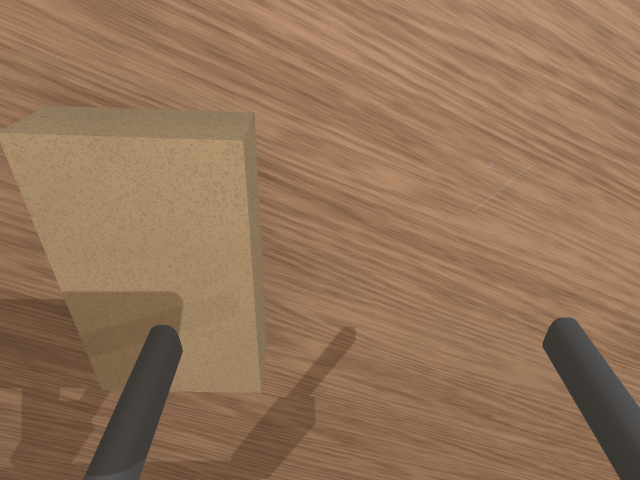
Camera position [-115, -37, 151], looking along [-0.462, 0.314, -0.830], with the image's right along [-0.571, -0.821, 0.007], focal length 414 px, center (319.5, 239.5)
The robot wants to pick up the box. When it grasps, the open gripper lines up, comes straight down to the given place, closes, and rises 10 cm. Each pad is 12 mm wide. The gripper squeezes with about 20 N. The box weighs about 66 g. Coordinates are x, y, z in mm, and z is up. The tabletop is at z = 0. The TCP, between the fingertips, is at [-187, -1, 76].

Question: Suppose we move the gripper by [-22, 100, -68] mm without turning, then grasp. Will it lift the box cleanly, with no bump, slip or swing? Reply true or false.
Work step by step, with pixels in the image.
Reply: Open fingertips: [106, 341] and [294, 338]
Their height above the table: 8 mm
Way in: clear.
The fingers overlap it by 20 mm from their tips.
Width at the pads: 73 mm
Once gripped, the pads press on it head-on.
Weight: about 66 g
Center of mass: [168, 269], 49 mm horizontally from the middle of where it's gripped
The pads can hold that.
Answer: true
